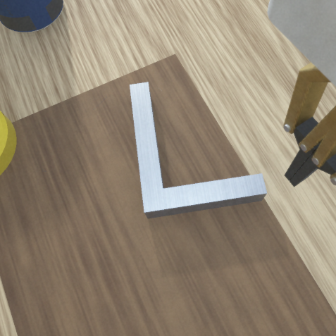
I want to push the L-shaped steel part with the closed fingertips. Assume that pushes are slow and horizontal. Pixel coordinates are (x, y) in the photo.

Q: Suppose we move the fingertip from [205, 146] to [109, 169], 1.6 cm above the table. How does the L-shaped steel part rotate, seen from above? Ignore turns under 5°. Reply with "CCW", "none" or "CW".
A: CCW
